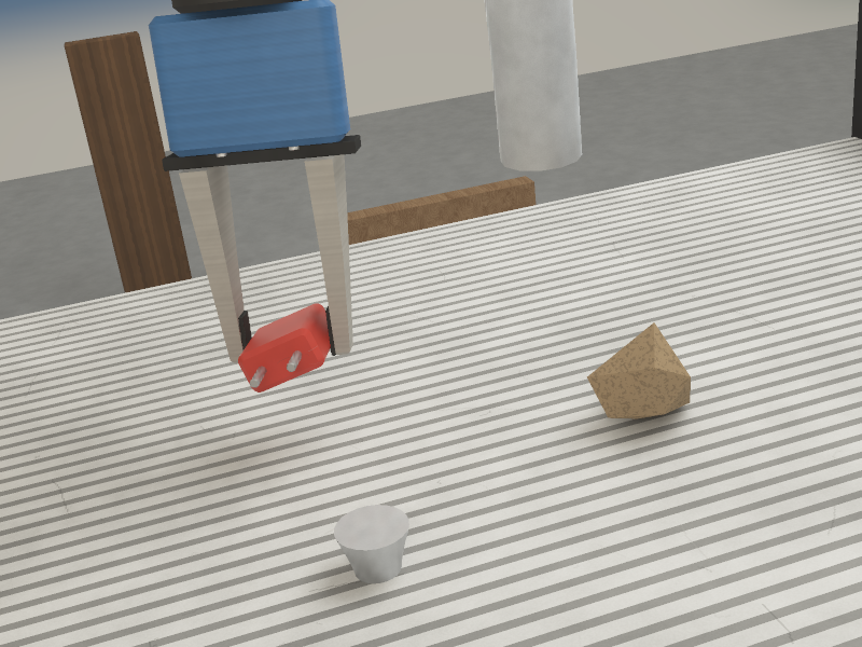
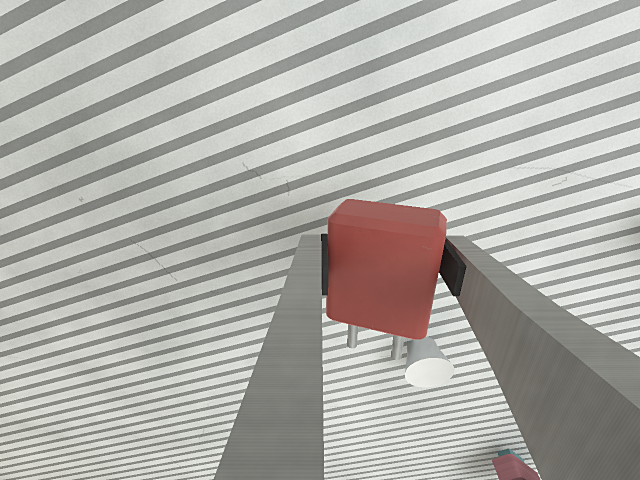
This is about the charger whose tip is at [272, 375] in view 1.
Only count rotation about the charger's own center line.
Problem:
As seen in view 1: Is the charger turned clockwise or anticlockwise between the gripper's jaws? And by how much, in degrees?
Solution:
anticlockwise, 19°
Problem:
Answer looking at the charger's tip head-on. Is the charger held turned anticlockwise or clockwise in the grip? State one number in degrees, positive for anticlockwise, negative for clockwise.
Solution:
+19
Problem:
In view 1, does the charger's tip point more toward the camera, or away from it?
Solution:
toward
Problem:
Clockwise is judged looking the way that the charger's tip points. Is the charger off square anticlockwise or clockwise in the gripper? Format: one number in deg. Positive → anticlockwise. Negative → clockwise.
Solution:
-19
